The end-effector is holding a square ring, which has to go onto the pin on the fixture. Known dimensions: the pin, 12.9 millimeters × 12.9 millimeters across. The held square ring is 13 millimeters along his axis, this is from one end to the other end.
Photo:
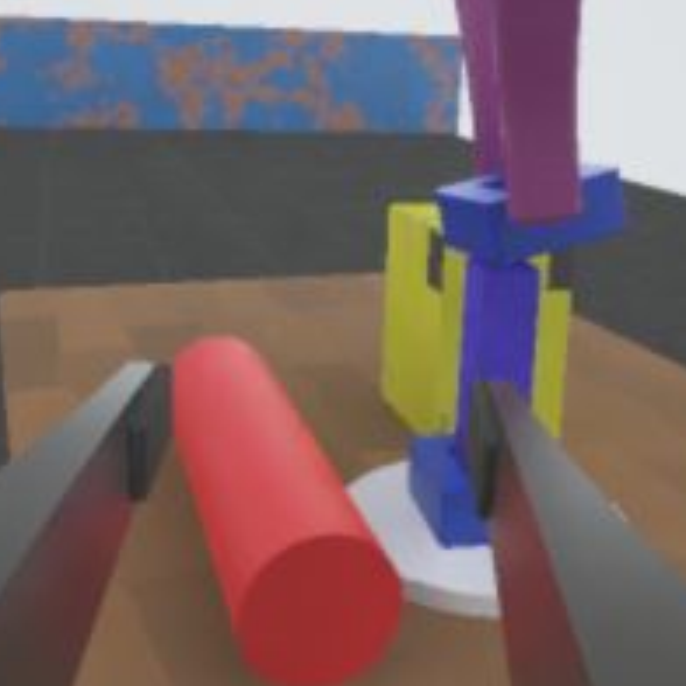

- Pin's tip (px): [503, 260]
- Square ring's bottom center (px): [533, 238]
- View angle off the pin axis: 78°
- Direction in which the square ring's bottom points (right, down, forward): [0.20, 0.96, 0.21]
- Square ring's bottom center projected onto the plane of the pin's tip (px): [531, 260]
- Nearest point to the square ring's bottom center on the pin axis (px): [504, 238]
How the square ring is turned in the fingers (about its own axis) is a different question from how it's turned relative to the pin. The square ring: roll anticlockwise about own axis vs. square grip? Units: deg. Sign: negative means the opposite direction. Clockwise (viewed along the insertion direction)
16
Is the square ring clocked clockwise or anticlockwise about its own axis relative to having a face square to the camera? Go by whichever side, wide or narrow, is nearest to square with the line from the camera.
Anticlockwise
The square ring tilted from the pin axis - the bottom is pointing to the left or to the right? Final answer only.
Right
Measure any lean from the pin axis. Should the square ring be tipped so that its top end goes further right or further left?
right
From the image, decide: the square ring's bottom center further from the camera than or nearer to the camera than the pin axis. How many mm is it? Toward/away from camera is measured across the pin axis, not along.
Can't tell exactly from this view: probably between 0 mm and 16 mm further. I'd look again from closer, or from another side.
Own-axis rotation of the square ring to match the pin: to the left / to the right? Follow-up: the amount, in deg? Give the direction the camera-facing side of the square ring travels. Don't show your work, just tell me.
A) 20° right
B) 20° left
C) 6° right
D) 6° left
D
